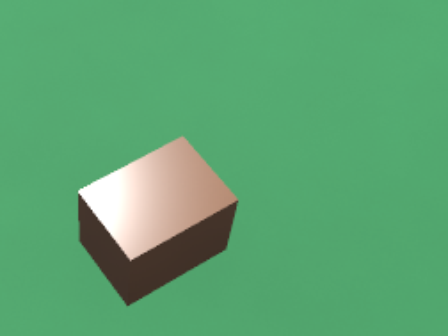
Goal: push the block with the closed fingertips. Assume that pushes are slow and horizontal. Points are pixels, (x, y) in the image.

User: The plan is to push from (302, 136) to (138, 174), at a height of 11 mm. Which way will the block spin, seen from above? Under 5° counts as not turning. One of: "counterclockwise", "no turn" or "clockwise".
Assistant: counterclockwise
